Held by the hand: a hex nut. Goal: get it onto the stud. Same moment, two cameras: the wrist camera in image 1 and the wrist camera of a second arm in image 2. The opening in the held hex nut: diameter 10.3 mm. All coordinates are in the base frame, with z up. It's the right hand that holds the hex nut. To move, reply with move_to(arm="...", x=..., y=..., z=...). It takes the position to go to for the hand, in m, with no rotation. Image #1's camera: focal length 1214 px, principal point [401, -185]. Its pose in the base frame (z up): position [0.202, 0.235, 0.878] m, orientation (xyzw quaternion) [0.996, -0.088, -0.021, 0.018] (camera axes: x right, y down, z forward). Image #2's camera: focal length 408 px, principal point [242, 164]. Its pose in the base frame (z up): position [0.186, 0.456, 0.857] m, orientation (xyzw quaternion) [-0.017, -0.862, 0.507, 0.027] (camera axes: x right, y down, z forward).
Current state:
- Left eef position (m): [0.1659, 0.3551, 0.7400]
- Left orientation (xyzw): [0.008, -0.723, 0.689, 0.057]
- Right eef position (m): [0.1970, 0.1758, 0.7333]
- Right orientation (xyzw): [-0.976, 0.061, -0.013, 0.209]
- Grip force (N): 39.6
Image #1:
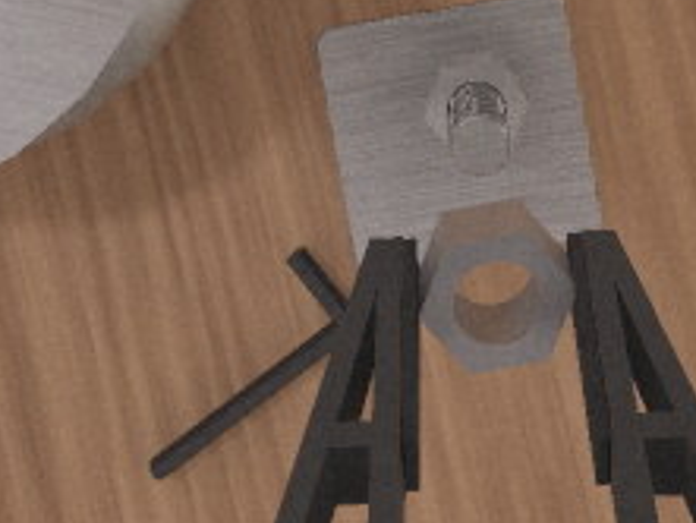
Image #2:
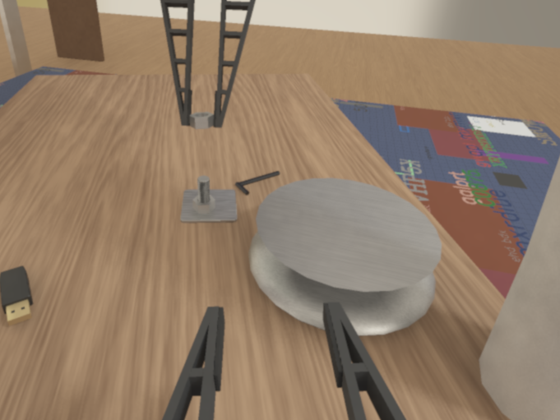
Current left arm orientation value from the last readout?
[0.008, -0.723, 0.689, 0.057]

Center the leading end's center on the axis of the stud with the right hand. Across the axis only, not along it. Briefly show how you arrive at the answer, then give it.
Now at [0.1970, 0.1758, 0.7333]
Move by [0.0000, -0.0001, 0.0000]
x: 0.1970 + 0.0000 = 0.1970
y: 0.1758 - 0.0001 = 0.1757
z: 0.7333 + 0.0000 = 0.7333
=> move_to(arm="right", x=0.1970, y=0.1757, z=0.7333)

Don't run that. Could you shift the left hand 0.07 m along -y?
move_to(arm="left", x=0.1659, y=0.2851, z=0.7400)
